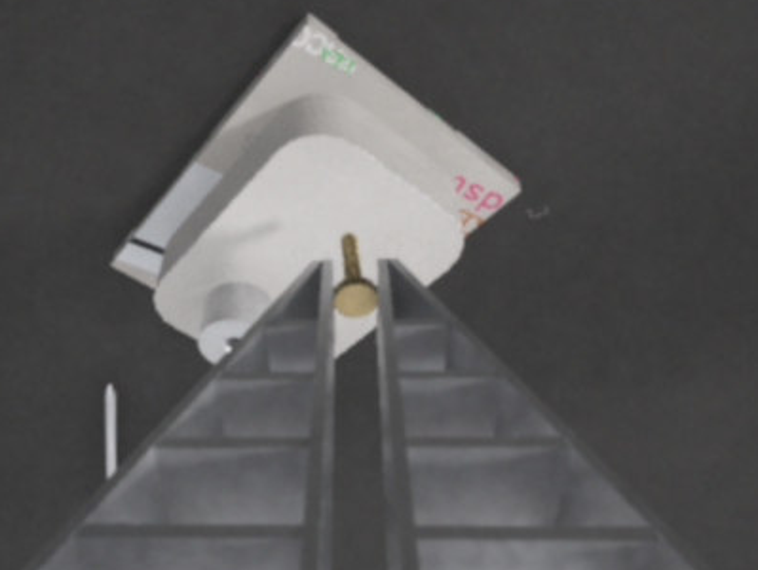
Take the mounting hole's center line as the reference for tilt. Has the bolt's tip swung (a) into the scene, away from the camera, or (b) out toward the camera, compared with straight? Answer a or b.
a
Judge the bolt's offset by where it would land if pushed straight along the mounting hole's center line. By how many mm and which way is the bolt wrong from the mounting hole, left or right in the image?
20.0 mm right
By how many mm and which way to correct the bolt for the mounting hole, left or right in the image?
20.0 mm left
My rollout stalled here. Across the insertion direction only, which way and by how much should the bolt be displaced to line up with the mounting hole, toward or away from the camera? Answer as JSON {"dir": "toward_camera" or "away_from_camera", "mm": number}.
{"dir": "away_from_camera", "mm": 31.1}
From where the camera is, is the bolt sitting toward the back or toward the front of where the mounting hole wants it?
front
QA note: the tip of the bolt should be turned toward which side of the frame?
Right
